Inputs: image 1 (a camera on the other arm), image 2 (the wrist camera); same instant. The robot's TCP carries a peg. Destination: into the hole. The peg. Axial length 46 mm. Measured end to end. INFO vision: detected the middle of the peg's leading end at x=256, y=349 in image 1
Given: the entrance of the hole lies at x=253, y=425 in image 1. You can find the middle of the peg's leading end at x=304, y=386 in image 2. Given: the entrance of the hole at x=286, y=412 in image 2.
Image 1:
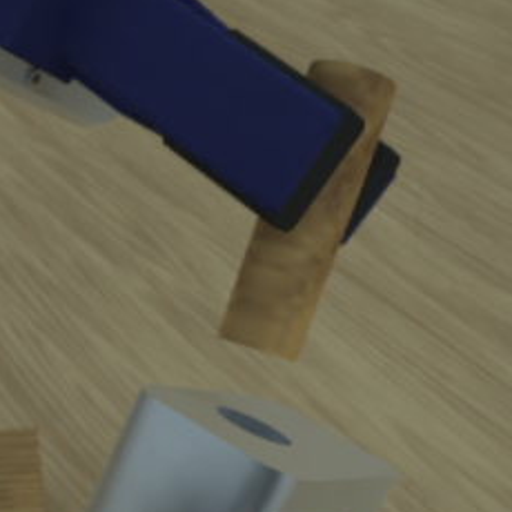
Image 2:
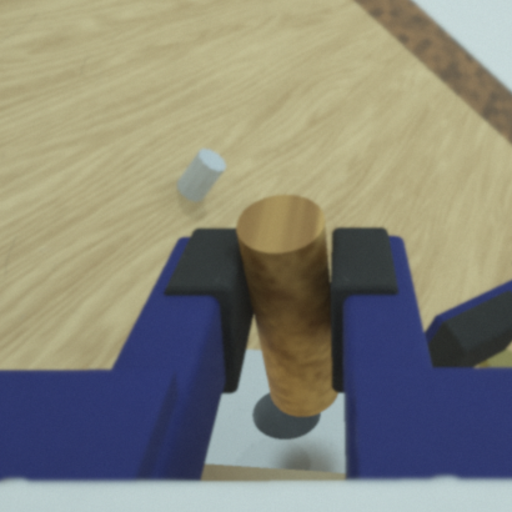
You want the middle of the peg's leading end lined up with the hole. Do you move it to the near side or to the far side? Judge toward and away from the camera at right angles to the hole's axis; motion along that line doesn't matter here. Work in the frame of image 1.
far side
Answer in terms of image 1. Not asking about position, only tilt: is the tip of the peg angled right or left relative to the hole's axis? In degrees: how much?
right, 7°
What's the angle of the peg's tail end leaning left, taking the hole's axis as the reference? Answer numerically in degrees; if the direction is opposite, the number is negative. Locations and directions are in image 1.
7
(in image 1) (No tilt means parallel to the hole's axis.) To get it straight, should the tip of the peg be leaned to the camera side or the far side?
Lean it 6° to the far side.
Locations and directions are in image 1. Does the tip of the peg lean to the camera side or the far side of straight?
It leans to the camera side, by 6°.
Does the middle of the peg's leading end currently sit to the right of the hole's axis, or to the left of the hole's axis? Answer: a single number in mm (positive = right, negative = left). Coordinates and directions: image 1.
-5.8
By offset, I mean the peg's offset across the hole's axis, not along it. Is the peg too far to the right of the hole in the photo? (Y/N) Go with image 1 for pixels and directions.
N
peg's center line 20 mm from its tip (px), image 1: x=296, y=236
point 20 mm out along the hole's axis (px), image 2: x=282, y=347
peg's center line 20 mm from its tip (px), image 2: x=295, y=325
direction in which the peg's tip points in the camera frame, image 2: [0.06, 0.72, 0.69]
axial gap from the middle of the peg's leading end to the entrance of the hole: 12.9 mm
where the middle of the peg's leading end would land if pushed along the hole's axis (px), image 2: x=306, y=428
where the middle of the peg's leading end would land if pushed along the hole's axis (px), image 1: x=224, y=414
